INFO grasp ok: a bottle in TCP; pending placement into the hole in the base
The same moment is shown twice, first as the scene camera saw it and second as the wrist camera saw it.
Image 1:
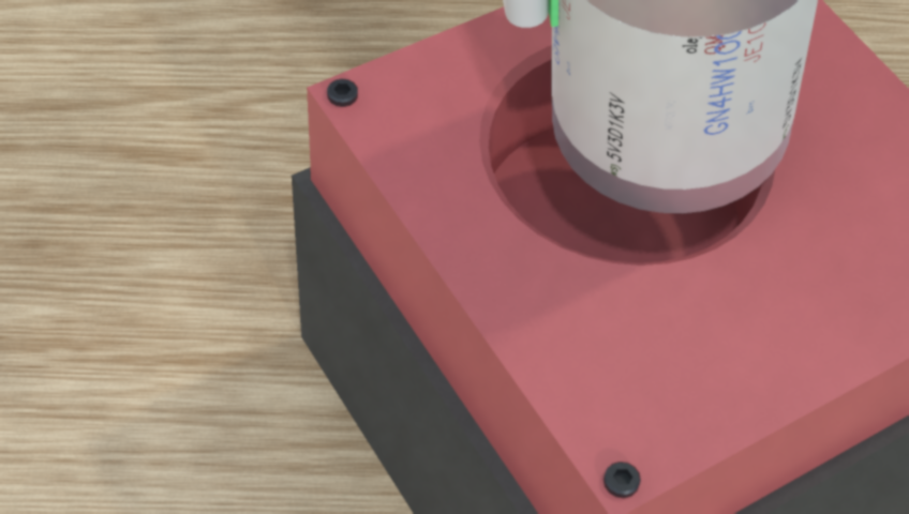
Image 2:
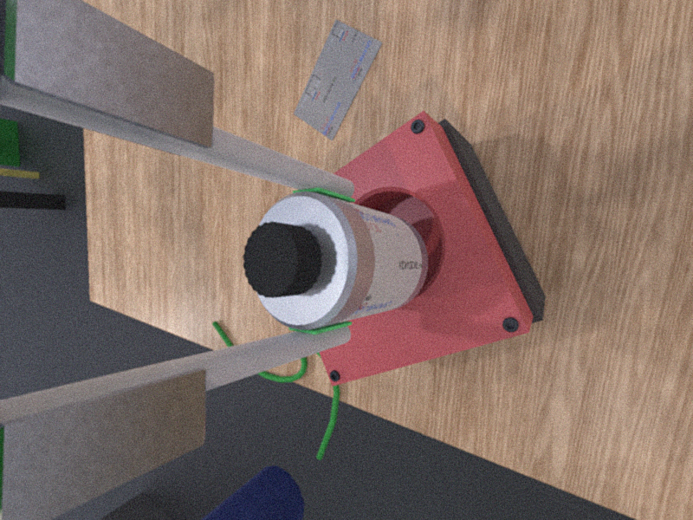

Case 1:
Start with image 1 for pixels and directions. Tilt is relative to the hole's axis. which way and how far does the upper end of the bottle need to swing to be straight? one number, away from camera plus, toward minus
+3.6°

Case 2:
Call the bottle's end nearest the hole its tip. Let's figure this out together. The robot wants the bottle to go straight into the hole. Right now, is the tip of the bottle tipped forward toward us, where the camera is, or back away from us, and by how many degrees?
Back away from us, 3.6 degrees.

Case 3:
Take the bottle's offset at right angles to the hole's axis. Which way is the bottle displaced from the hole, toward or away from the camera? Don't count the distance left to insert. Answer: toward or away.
away

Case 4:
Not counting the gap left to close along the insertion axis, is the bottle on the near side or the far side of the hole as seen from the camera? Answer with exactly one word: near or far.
far

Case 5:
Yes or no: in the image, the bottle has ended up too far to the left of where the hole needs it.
No

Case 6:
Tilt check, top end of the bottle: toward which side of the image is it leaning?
Left

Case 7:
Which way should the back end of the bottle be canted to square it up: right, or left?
It should be canted right.

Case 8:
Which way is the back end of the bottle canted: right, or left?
It's canted left.
